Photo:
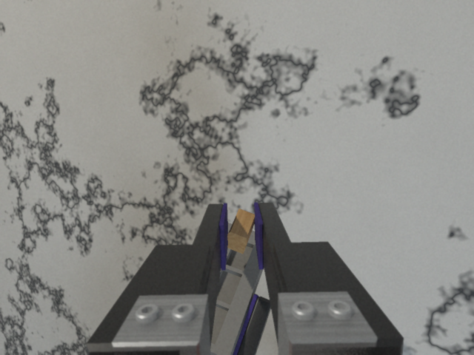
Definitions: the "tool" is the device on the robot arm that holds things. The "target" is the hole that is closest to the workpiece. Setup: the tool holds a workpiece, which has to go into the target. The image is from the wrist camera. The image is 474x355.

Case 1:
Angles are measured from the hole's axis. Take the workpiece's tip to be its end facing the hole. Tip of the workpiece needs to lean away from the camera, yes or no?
No
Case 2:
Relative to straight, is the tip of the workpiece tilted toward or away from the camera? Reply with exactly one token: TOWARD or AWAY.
AWAY
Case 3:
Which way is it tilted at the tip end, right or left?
left
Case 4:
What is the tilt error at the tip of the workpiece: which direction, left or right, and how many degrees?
Left, 7°
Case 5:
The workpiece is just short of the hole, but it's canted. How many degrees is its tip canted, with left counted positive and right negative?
+7°
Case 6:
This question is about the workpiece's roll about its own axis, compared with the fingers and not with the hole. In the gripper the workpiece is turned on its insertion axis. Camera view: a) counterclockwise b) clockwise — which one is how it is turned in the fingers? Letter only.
b
